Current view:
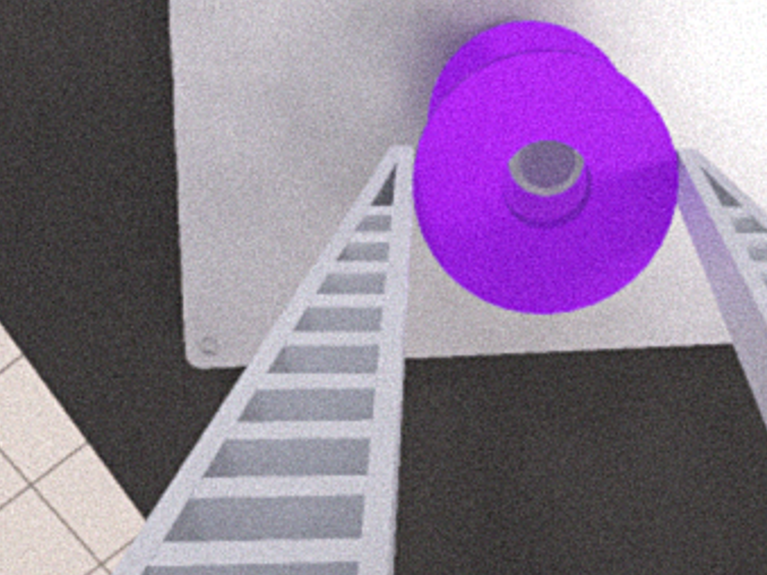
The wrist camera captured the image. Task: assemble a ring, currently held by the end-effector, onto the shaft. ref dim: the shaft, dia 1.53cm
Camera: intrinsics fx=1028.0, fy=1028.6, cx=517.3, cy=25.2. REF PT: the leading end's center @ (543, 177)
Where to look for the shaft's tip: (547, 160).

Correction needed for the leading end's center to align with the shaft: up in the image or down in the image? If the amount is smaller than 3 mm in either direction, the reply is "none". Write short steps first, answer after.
Leading end at (543, 177), shaft at (547, 160)
Gap along the axis ≈ 13.6 mm
Pushed straight on, it lands at (536, 160)
Its miss has a component of 0.5 px down in the image
Scale that way ≈ 5.02 px/mm
Offset = 0.5 / 5.02 = 0.1 mm
=> none
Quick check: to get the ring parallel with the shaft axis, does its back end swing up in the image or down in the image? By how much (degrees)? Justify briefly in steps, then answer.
Leading end at (543, 177)
10 mm back along its center line: (549, 191)
If it were straight, that would be at (549, 191)
The difference has a component of 0.0 px up in the image
At about 5.67 px/mm, that's 0.0 / 5.67 = 0.0 mm
Its back end leans asin(0.0 / 10) = 0° that way
=> 0°
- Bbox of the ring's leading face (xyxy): [414, 49, 670, 303]
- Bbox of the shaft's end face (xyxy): [518, 131, 575, 188]
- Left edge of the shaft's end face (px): (518, 160)
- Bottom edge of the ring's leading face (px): (543, 303)
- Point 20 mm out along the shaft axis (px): (559, 185)
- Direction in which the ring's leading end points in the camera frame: [-0.08, -0.10, 0.99]
